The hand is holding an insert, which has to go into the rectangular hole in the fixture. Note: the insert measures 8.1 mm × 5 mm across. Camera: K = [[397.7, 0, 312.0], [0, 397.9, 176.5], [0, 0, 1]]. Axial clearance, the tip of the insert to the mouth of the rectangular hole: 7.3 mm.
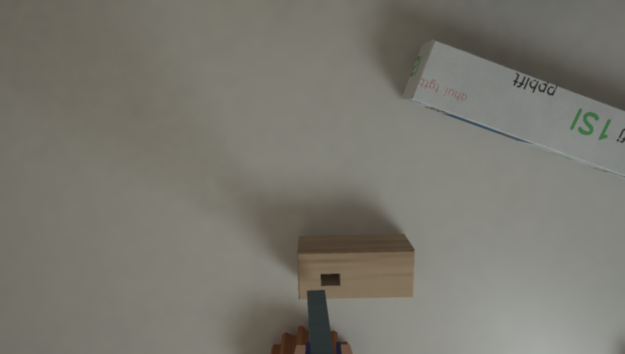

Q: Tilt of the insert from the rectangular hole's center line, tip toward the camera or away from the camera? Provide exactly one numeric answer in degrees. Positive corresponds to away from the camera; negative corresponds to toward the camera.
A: -2

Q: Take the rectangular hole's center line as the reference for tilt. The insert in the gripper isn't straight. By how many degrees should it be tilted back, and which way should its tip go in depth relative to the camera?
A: 2°, tip away from the camera

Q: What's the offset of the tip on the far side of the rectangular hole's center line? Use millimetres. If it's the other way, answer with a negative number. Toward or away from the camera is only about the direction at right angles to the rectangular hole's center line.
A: 3.5

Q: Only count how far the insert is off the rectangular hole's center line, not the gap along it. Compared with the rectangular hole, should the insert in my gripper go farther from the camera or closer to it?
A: It should go closer to the camera.

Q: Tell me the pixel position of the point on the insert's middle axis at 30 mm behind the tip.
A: (319, 336)

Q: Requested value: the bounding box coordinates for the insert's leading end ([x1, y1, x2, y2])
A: [306, 289, 325, 300]

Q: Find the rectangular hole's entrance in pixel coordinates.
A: (330, 279)

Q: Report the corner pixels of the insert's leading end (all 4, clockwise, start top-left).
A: (306, 290), (324, 289), (325, 299), (307, 300)

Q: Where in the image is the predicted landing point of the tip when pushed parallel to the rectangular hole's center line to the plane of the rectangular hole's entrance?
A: (315, 287)

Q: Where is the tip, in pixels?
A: (316, 295)

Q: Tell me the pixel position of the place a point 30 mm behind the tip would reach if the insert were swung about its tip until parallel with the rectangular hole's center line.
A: (316, 333)

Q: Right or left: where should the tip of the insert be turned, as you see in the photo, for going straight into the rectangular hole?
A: right

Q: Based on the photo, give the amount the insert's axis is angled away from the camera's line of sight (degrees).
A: 30°

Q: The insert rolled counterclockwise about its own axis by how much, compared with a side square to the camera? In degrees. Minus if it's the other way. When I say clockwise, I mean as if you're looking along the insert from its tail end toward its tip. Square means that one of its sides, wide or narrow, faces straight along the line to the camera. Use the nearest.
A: -4
